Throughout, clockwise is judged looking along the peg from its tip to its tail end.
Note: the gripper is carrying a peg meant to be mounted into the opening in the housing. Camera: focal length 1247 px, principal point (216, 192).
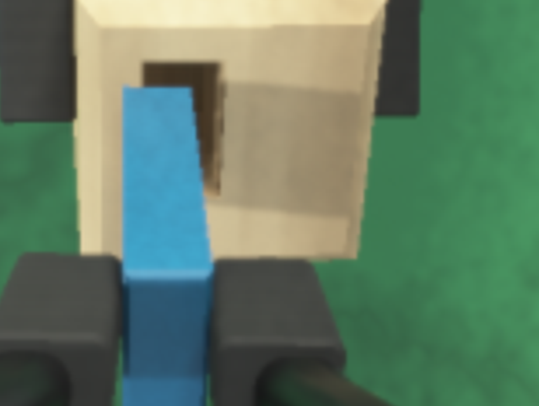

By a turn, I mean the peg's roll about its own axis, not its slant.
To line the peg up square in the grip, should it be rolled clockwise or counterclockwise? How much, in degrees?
Counterclockwise, 0.1 degrees

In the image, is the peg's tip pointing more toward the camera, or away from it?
Away
